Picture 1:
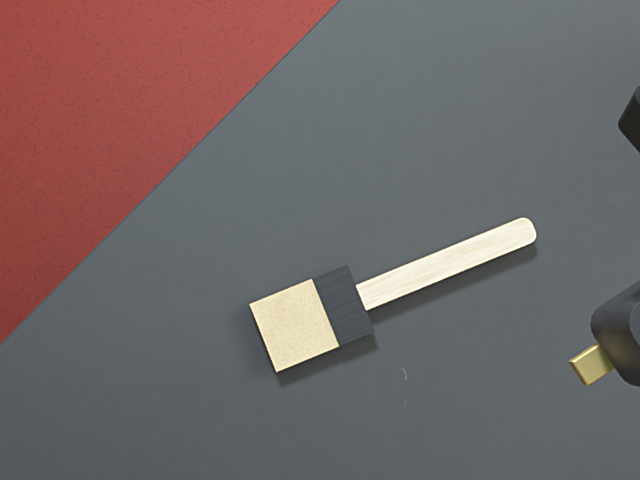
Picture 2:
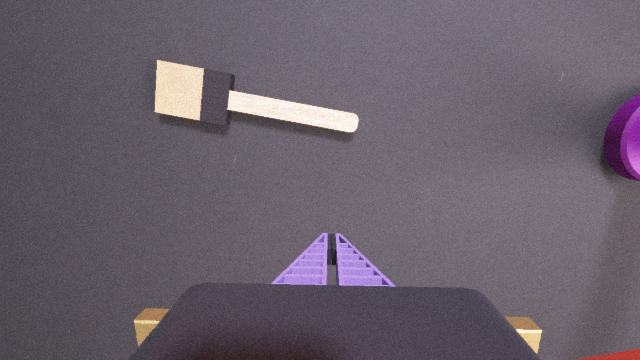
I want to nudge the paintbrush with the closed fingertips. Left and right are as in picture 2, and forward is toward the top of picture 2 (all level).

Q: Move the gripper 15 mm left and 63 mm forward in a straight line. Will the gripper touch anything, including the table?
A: No.
